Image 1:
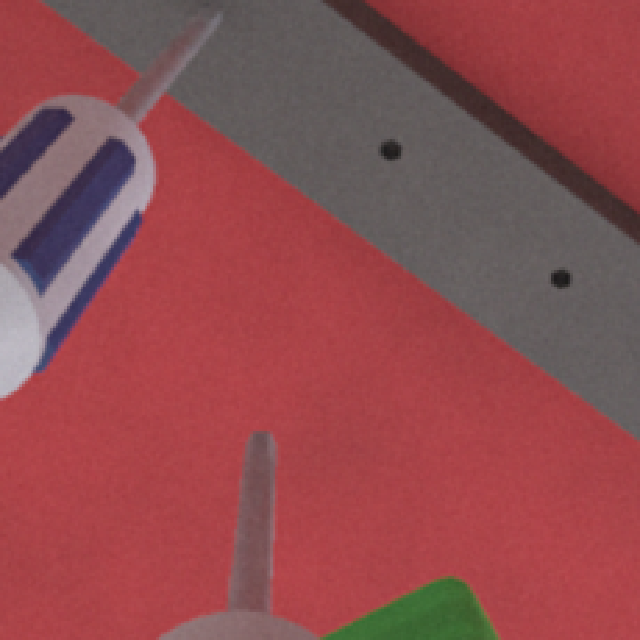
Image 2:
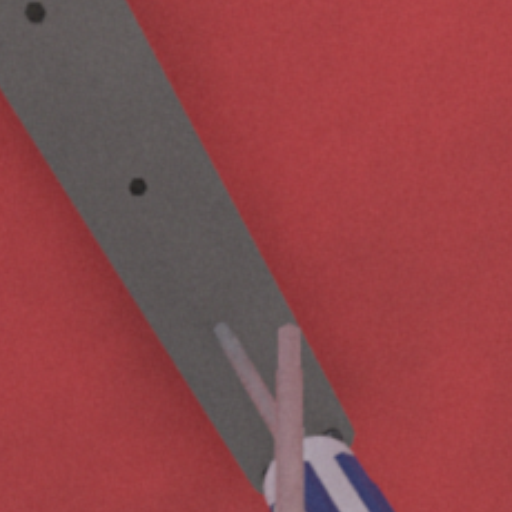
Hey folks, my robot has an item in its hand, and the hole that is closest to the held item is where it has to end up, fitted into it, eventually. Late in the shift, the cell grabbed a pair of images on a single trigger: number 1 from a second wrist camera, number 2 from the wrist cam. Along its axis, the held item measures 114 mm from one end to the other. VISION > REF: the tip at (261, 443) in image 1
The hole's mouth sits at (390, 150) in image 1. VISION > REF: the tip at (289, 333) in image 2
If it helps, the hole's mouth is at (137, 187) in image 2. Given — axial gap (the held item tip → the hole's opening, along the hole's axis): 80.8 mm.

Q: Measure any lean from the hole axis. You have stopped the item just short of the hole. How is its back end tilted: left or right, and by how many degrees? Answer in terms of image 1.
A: Right, 4.9°
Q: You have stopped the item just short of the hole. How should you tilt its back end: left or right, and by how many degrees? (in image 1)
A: Left, 4.9°
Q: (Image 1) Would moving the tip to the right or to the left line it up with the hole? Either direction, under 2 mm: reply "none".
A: Right
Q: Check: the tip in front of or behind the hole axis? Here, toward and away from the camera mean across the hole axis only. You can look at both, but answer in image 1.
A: Behind
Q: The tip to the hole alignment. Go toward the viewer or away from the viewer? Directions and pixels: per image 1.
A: Toward
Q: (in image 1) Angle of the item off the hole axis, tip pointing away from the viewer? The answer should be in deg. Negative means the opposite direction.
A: 17.5
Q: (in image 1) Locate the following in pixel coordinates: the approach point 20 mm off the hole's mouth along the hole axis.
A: (374, 197)
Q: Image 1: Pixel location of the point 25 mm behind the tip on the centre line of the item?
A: (255, 514)
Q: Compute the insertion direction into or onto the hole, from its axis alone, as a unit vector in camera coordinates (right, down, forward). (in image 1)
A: [0.16, -0.51, 0.84]
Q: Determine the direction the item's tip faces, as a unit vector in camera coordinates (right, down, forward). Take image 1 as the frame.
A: [-0.03, -0.28, 0.96]
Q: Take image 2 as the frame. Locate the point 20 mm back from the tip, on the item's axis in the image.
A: (289, 417)
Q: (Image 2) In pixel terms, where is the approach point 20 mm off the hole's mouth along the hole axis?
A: (158, 221)
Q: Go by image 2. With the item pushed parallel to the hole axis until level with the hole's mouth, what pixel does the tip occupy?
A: (172, 166)
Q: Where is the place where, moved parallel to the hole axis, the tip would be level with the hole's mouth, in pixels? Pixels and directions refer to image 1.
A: (360, 185)
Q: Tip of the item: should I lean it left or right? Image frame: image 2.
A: Left.
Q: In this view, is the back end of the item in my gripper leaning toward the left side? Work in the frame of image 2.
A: Yes
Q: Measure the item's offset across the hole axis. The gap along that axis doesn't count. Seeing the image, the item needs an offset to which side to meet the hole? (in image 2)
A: The left
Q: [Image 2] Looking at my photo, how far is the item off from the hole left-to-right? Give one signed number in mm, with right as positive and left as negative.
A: +7.1 mm
